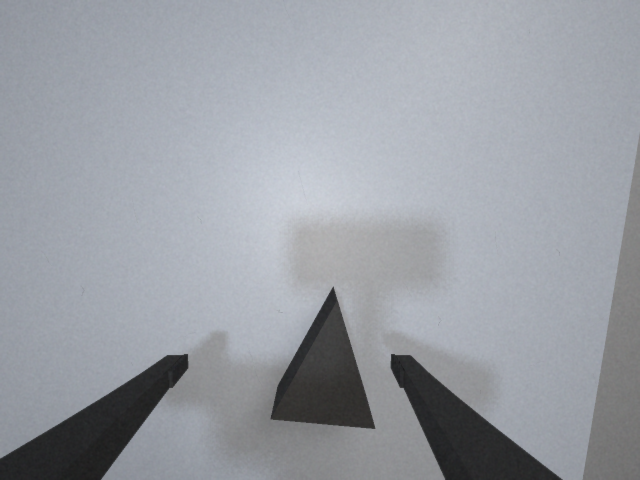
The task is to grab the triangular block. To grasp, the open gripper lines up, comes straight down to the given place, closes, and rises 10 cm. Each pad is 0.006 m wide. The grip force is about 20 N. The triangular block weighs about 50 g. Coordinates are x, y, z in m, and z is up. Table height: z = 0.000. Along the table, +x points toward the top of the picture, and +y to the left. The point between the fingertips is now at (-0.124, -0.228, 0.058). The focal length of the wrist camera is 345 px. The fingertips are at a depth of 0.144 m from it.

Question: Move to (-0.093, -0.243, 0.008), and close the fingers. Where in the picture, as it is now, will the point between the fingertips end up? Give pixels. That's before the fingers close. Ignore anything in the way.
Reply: (323, 268)

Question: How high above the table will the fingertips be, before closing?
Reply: 0.008 m

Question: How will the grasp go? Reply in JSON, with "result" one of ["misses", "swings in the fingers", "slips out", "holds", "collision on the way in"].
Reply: {"result": "misses"}
